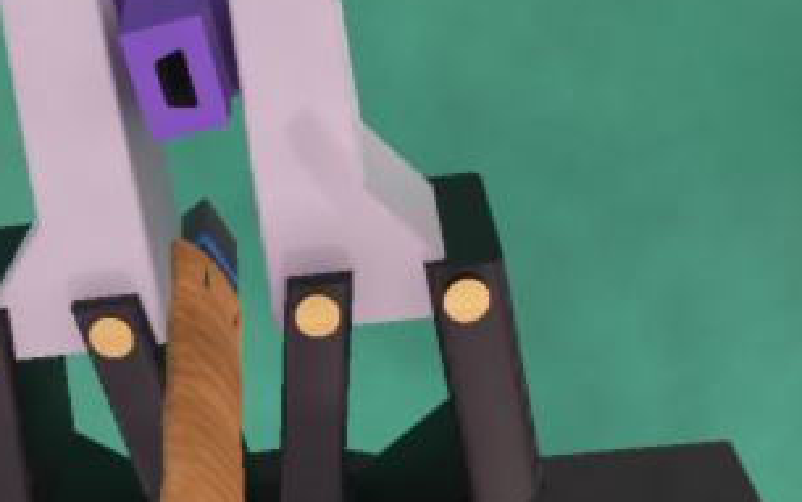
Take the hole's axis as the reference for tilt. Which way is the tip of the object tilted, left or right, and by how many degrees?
Left, 2.7 degrees
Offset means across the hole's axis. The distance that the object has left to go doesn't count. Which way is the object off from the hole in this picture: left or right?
right
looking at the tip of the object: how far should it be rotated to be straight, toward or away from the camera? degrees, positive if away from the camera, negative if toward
+9.2°
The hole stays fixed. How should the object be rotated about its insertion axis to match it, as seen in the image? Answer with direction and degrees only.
clockwise 13.8 degrees
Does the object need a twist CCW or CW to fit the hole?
It needs a 13.8° twist CW.
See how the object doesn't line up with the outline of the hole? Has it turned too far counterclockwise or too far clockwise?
counterclockwise
